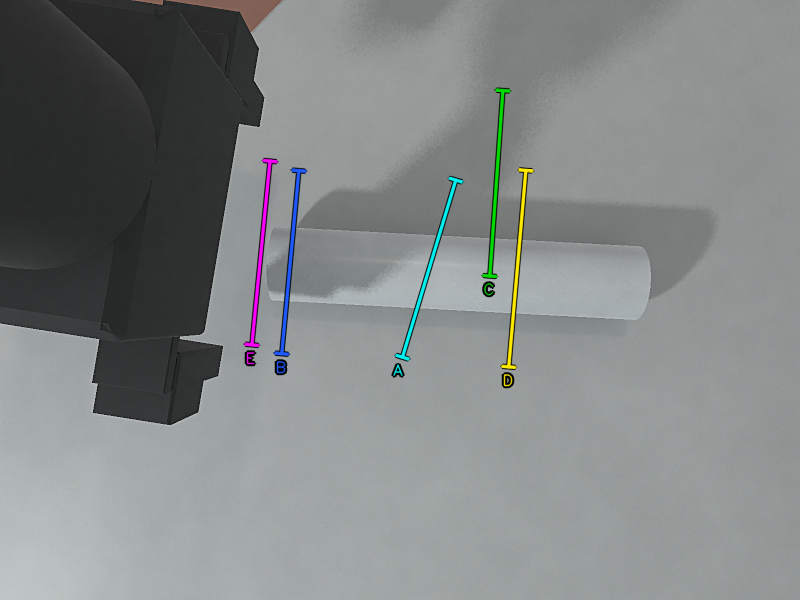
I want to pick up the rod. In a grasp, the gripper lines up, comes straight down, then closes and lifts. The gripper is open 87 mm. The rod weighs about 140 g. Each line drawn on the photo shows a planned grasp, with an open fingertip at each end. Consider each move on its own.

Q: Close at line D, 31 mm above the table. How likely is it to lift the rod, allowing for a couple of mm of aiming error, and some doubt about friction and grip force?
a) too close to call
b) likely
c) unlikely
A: c

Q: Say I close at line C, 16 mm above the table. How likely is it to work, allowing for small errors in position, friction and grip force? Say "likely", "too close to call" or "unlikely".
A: unlikely
